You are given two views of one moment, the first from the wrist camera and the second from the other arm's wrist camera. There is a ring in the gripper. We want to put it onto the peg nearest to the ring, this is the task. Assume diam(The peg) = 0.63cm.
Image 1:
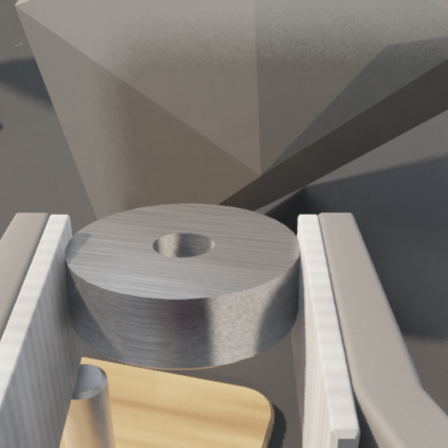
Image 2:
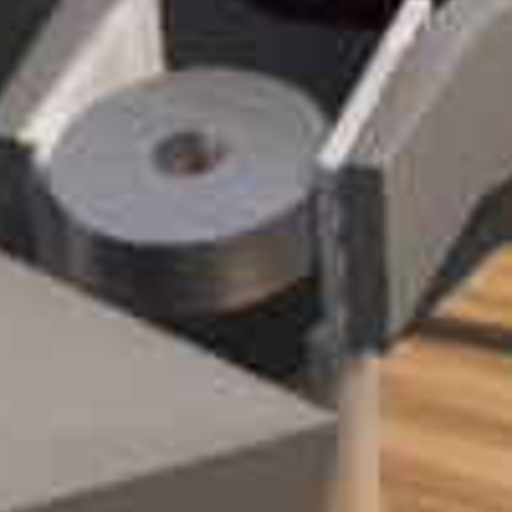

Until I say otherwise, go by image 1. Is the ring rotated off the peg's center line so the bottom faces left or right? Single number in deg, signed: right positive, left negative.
-2
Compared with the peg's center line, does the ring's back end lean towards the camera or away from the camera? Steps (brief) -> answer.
Bottom at x=185, y=309
10 mm back along its center line: x=182, y=229
If it were straight, that would be at x=182, y=236
The difference has a component of 8.1 px away from the camera
At about 4.92 px/mm, that's 8.1 / 4.92 = 1.6 mm
Its back end leans asin(1.6 / 10) = 9° that way, so its bottom points towards the camera
Final answer: away
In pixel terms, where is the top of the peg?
x=81, y=378
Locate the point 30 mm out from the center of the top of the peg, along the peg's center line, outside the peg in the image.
x=49, y=158
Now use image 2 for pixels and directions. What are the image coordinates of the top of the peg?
x=340, y=332
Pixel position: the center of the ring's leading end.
x=199, y=227
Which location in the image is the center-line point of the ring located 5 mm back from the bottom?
x=193, y=182
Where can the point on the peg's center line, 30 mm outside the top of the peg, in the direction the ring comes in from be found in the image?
x=326, y=30
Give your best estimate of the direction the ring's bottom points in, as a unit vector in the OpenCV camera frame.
[0.11, 0.63, 0.77]
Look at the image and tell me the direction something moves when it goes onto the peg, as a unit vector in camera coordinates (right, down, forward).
[0.06, 0.75, 0.66]
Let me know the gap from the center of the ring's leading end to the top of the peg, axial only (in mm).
10.2
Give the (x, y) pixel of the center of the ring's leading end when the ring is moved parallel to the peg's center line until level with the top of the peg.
x=207, y=322
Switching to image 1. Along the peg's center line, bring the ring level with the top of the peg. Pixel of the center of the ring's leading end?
x=187, y=374
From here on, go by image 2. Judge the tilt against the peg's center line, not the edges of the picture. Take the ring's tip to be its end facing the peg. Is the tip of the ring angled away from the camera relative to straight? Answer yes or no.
yes
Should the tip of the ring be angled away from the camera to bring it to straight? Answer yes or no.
no
